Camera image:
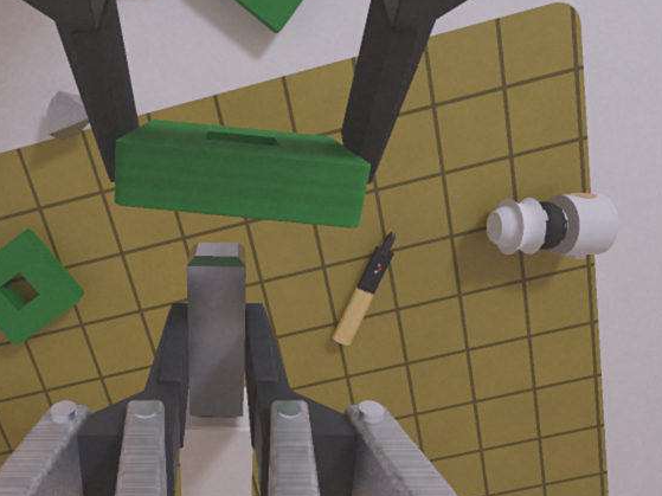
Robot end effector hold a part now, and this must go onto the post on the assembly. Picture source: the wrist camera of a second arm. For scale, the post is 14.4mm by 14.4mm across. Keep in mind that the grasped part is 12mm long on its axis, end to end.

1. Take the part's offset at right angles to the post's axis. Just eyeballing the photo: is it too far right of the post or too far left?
It's too far right.

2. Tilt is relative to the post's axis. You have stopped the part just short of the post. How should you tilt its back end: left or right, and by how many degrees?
Left, 5°

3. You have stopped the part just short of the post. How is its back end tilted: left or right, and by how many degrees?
Right, 5°

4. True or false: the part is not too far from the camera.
True

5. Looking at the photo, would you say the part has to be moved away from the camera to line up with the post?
Yes
